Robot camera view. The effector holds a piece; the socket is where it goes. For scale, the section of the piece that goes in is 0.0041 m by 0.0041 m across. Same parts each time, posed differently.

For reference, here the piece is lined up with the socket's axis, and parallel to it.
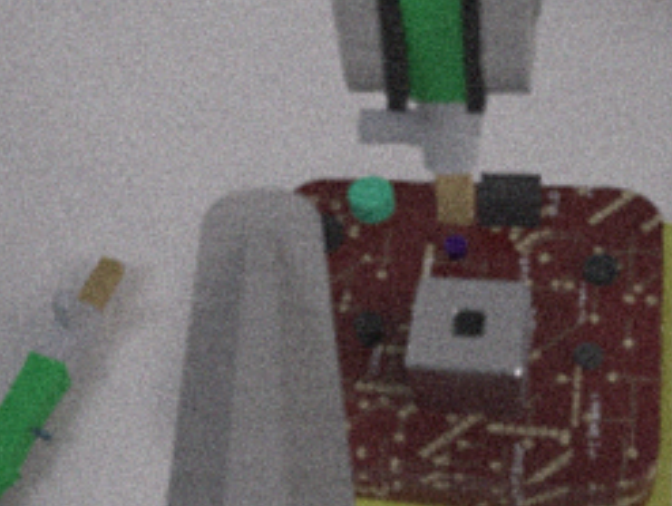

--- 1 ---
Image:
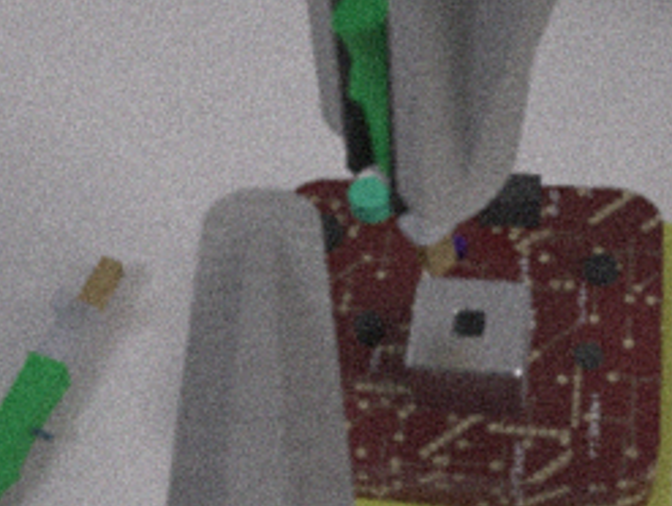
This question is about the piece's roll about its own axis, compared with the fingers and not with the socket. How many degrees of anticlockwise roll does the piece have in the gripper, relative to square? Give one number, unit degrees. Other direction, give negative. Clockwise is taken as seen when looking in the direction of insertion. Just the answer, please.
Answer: 0
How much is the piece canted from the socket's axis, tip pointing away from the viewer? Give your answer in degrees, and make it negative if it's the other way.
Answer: 7

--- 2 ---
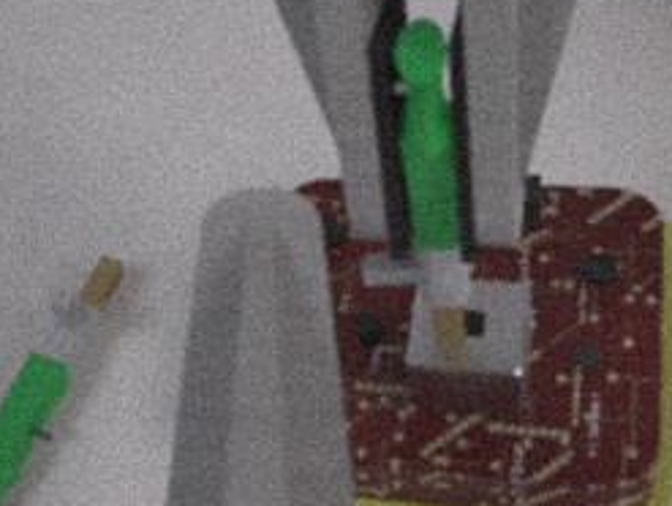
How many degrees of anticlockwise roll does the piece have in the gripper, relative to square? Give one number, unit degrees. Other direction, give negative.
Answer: 8
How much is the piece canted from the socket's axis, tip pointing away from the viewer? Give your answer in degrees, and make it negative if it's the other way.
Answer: -1
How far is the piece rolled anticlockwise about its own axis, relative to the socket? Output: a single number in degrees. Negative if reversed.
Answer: 8

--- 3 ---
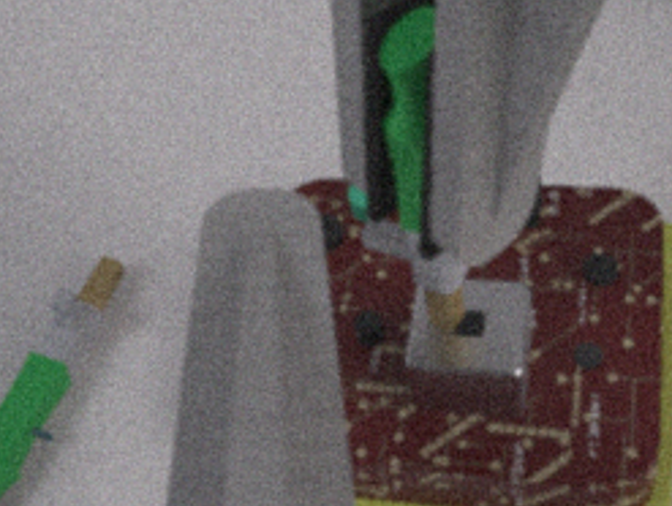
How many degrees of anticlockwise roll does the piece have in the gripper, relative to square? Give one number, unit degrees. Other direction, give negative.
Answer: 21
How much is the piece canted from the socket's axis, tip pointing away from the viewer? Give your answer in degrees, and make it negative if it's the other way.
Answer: 0
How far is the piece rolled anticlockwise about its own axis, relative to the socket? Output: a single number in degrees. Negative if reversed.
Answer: -16

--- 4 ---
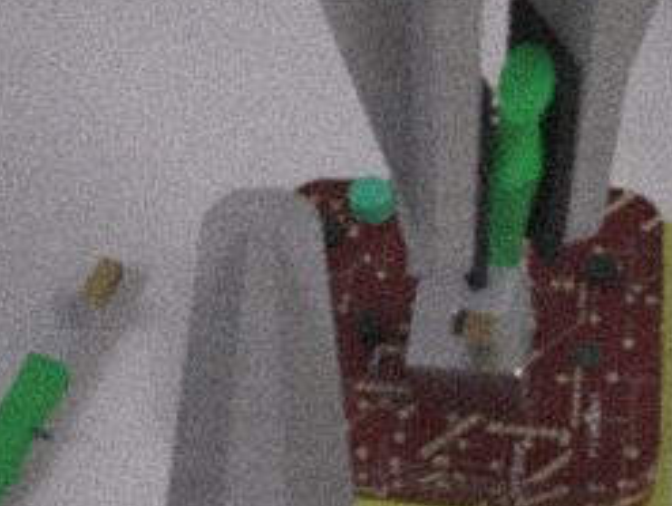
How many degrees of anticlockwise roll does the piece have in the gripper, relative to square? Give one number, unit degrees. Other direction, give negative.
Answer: -32
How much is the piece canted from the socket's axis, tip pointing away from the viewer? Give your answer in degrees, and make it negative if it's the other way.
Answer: 7
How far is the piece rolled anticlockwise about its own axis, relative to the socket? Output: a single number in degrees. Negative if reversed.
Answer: -3

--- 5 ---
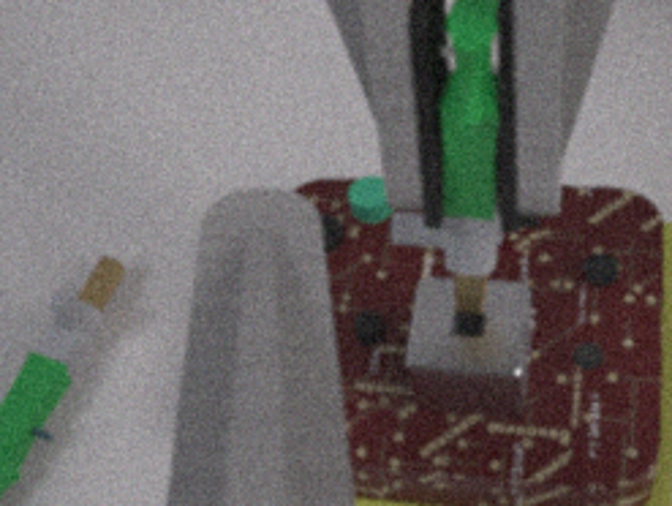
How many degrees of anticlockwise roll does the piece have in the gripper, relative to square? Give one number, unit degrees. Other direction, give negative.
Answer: -1
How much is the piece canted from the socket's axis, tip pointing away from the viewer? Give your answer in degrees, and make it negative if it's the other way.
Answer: 1
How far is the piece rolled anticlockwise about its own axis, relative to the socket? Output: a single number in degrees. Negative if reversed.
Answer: -1
